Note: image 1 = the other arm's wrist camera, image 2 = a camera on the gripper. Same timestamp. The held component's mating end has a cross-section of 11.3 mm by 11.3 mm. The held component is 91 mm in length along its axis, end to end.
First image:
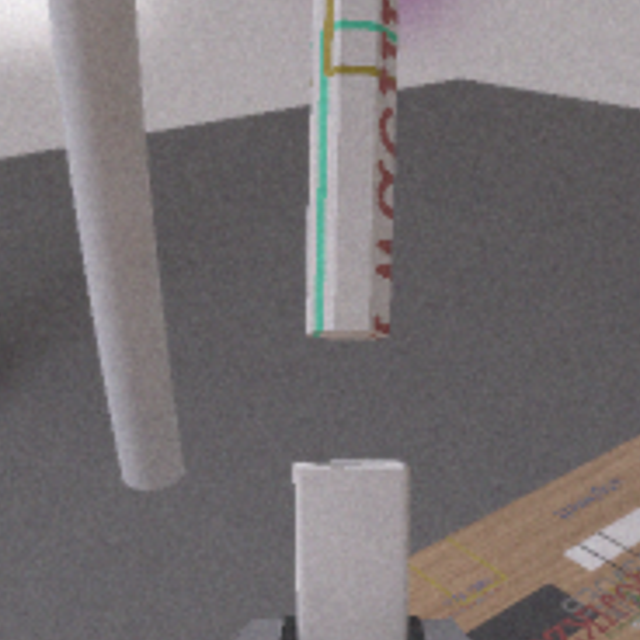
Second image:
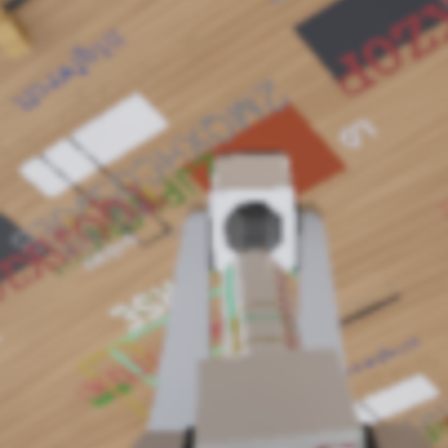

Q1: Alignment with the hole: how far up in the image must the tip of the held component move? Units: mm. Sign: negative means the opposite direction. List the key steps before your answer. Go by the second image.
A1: Tip at (253, 281), hole at (253, 230)
Gap along the axis ≈ 18.6 mm
Pushed straight in, it lands at (253, 254)
Its miss has a component of 23.7 px down in the image
Scale that way ≈ 4.91 px/mm
Offset = 23.7 / 4.91 = 4.8 mm
So: 4.8
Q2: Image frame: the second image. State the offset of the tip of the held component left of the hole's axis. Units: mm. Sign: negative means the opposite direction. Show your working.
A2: Tip at (253, 281), hole at (253, 230)
Gap along the axis ≈ 18.6 mm
Pushed straight in, it lands at (253, 254)
Its miss has a component of 0.8 px left
Scale that way ≈ 5.08 px/mm
Offset = 0.8 / 5.08 = 0.2 mm
So: 0.2
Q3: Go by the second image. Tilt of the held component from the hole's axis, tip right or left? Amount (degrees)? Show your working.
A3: Tip at (253, 281)
50 mm back along its center line: (266, 378)
If it were straight, that would be at (255, 386)
The difference has a component of 12.0 px right
At about 7.21 px/mm, that's 12.0 / 7.21 = 1.7 mm
Its rear end leans asin(1.7 / 50) = 2° that way, so its tip points left
So: Left, 2°
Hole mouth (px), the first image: (348, 464)
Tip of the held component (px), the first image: (347, 334)
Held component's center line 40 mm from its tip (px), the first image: (354, 38)
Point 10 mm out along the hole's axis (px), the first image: (347, 396)
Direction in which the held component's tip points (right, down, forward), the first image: [-0.02, 1.00, 0.09]
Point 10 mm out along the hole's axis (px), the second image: (253, 243)
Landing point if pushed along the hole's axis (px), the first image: (348, 466)
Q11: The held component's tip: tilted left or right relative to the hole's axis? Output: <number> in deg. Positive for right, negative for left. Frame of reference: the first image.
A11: -2
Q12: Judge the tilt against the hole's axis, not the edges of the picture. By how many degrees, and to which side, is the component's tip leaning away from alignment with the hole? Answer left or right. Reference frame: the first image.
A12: 2 degrees, left
